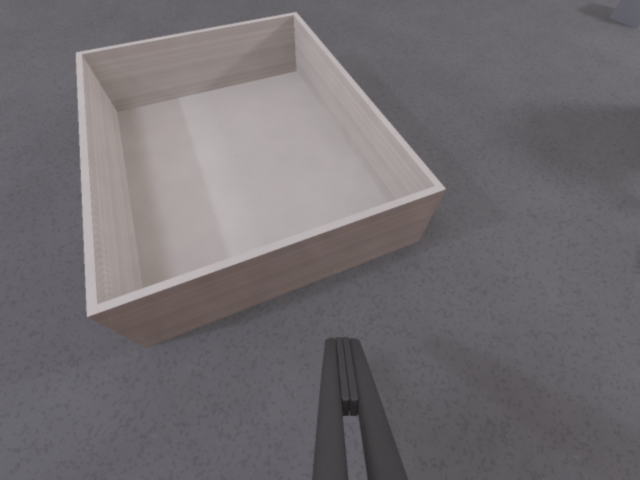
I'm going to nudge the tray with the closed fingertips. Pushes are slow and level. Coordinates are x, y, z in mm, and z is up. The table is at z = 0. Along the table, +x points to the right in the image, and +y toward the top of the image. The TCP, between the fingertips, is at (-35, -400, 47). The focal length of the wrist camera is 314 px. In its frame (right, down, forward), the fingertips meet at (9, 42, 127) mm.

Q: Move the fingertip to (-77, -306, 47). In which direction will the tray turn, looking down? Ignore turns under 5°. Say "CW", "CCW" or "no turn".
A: no turn

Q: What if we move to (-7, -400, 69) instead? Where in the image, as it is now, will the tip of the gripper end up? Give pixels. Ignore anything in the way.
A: (429, 326)

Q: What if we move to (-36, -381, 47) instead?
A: (338, 299)

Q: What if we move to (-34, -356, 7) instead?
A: (336, 283)

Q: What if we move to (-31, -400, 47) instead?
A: (351, 343)

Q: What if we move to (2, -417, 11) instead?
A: (417, 399)

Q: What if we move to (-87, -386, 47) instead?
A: (218, 310)

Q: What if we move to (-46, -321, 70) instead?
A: (317, 160)

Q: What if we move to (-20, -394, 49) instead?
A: (378, 326)
